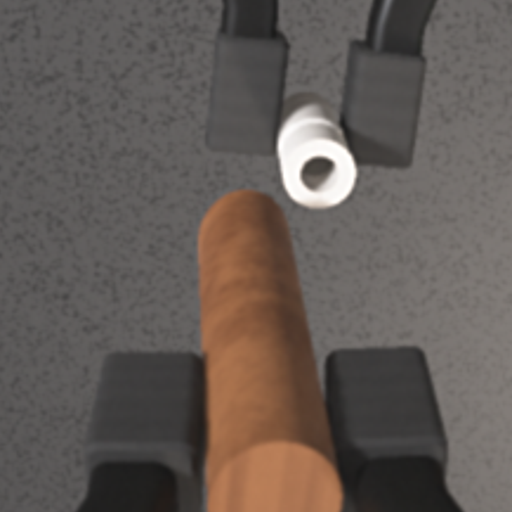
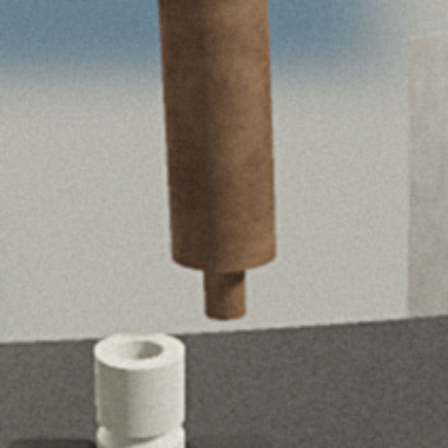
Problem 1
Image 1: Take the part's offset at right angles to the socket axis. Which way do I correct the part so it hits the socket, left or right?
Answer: right
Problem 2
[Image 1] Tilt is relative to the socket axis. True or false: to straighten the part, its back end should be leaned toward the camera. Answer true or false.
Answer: true
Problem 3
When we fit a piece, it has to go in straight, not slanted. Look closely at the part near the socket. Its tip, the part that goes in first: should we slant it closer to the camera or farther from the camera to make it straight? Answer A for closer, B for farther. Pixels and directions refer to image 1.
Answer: B
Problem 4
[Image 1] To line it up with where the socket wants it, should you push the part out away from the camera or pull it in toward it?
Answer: Pull in
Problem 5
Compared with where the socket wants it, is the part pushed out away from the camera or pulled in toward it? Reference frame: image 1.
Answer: Pushed out
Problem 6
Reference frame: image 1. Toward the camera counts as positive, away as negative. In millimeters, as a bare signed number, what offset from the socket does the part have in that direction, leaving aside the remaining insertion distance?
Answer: -3
